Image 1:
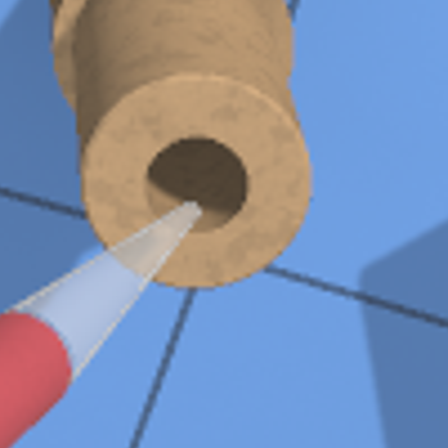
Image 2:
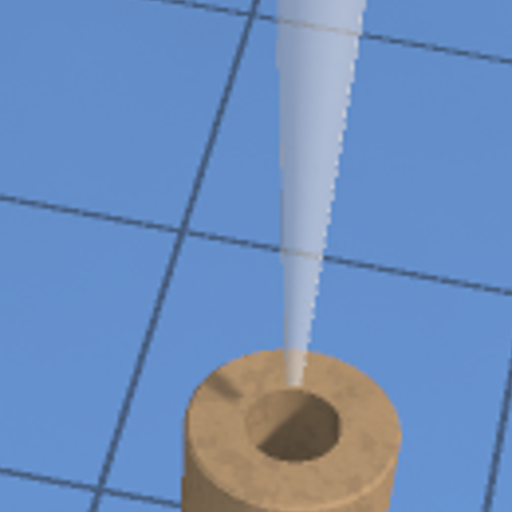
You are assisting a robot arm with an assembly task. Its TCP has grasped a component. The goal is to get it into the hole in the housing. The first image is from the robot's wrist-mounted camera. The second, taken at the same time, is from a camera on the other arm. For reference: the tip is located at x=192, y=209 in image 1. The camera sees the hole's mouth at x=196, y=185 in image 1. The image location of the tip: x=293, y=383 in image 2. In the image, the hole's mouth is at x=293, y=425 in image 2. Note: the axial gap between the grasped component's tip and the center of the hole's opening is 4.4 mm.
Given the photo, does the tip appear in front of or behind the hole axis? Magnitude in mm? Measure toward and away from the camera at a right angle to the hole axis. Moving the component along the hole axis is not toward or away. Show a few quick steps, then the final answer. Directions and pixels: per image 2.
Image 2: tip at x=293, y=383, hole at x=293, y=425
Image 1: tip at x=192, y=209, hole at x=196, y=185
Let g be the gap along the axis, d the offset away from image 2's camera, and s the offset to the right in image 2
s ≈ -0.4 mm
In image 2 it looks 3.6 mm out along the axis: 0.71 g + 0.71 d = 3.6
In image 1 it looks -0.7 mm across the axis (right is positive): -0.94 d + 0.35 s = -0.7
Solving: g = 4.5 mm, d = 0.6 mm
Answer: behind, 0.6 mm

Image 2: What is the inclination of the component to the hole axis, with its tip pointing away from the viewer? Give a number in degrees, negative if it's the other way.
-25
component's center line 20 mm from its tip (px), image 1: x=98, y=294
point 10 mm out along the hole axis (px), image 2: x=302, y=340
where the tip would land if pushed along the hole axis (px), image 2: x=289, y=420
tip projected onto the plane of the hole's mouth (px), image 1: x=189, y=188

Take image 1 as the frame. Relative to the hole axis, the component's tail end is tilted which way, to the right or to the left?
left

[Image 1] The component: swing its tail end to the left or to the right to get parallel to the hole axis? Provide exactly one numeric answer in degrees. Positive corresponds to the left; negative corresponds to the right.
-24

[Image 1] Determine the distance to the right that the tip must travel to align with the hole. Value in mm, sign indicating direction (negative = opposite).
0.7

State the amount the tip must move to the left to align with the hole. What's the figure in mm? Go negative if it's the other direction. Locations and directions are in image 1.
-0.7
